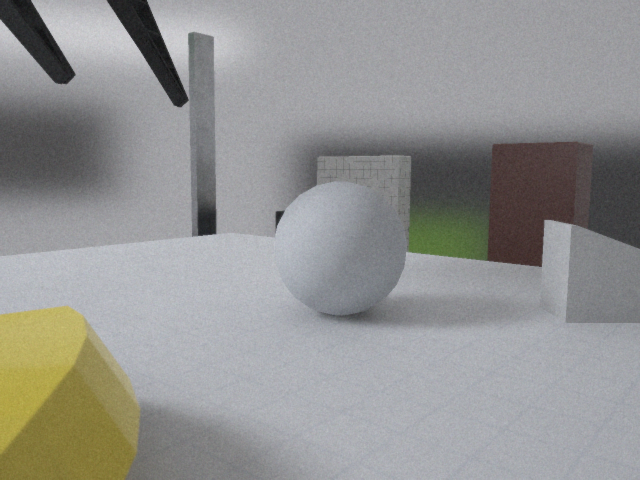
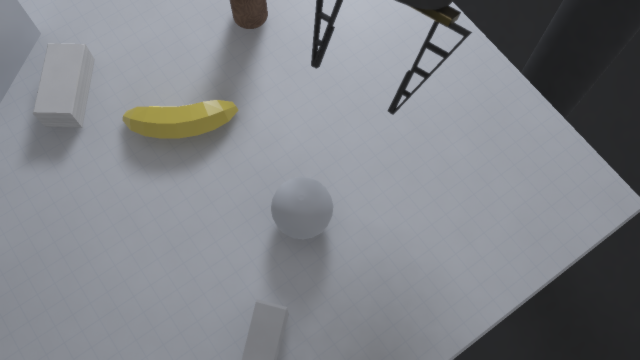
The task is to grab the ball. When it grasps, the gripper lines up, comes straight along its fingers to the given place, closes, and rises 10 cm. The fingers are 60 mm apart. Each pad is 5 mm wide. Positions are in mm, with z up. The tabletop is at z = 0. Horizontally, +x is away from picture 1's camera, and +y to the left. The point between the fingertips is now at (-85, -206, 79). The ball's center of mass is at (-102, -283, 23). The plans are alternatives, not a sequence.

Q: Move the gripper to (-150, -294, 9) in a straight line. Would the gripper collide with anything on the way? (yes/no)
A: yes

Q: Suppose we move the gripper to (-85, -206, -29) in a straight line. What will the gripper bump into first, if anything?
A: The table

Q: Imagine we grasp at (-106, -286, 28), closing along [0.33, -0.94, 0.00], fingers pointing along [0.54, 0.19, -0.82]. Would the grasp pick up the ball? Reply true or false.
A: true
